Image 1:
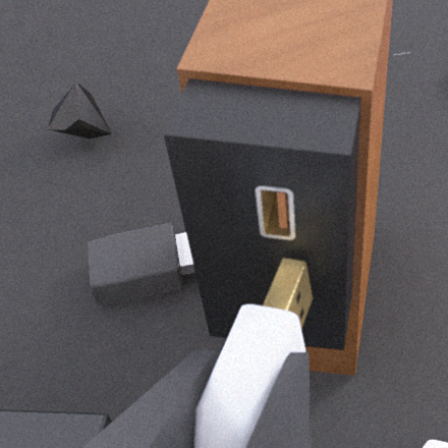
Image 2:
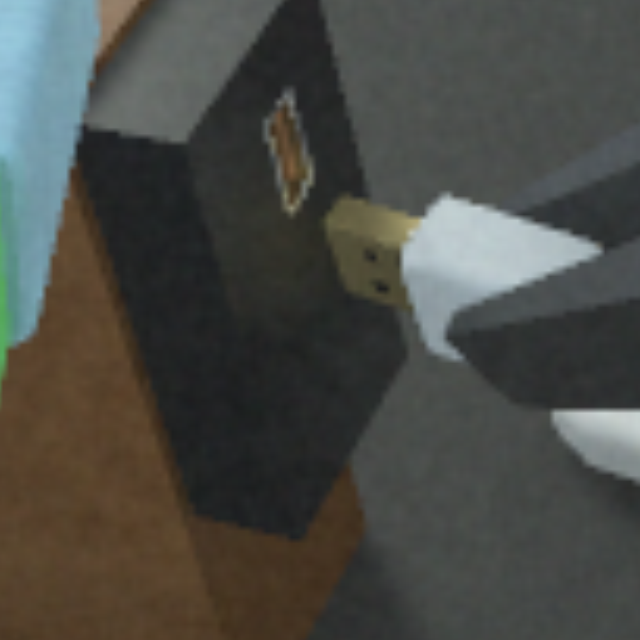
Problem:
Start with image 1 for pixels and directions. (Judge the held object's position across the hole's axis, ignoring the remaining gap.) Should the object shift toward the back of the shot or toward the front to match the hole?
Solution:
Toward the front

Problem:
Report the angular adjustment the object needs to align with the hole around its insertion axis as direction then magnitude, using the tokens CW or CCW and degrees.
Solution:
CW 5

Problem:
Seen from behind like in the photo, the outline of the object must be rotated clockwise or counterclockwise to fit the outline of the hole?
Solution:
clockwise

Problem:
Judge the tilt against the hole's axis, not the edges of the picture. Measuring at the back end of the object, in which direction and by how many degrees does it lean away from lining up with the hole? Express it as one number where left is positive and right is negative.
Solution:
+8°

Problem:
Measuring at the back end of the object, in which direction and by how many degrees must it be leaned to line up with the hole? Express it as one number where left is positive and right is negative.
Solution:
-8°

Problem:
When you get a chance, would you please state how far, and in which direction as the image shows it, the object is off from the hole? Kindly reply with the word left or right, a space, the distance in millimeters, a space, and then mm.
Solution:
right 6.5 mm
